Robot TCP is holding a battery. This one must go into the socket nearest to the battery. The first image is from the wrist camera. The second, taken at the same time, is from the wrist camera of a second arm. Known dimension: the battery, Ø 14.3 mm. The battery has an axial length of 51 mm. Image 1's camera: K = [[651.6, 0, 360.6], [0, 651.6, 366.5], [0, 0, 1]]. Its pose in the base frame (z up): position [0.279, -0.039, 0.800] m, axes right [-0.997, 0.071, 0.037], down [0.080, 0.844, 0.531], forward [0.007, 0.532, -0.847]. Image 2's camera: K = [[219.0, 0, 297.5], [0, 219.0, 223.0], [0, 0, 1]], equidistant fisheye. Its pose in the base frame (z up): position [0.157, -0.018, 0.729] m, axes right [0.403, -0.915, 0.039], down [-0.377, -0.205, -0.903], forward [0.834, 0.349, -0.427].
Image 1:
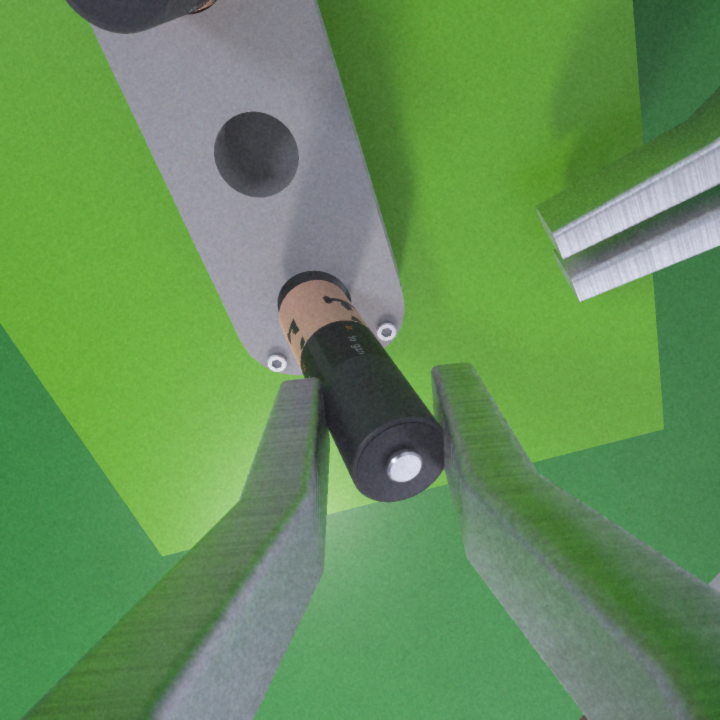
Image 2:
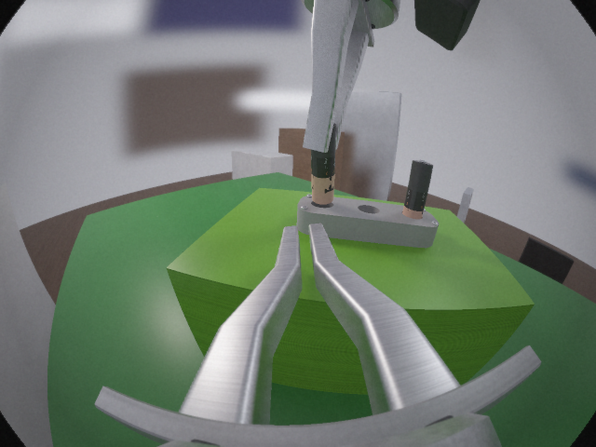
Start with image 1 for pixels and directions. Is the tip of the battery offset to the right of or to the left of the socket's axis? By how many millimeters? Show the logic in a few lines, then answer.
Leading end at (313, 312), socket at (314, 304)
Gap along the axis ≈ 3.5 mm
Pushed straight in, it lands at (314, 304)
Its miss has a component of 0.3 px to the left
Scale that way ≈ 4.92 px/mm
Offset = 0.3 / 4.92 = 0.1 mm
Answer: 0.1 mm left

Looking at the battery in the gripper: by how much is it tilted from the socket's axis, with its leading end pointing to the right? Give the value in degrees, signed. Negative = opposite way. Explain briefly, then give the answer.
Leading end at (313, 312)
50 mm back along its center line: (402, 462)
If it were straight, that would be at (304, 484)
The difference has a component of 96.3 px to the right
At about 7.39 px/mm, that's 96.3 / 7.39 = 13.0 mm
Its tail end leans asin(13.0 / 50) = 15° that way, so its leading end points to the left
Answer: -15

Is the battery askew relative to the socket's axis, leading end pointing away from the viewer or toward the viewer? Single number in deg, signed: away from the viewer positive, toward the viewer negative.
+4

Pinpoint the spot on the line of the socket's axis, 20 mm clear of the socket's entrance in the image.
(311, 355)

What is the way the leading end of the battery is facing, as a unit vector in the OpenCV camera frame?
[-0.30, -0.48, 0.83]

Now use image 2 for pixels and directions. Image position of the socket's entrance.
(322, 203)

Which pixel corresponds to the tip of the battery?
(322, 198)

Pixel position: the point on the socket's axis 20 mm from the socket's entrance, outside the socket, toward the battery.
(324, 174)

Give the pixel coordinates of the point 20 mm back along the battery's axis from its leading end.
(323, 171)

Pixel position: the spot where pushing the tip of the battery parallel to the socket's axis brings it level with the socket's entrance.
(322, 203)
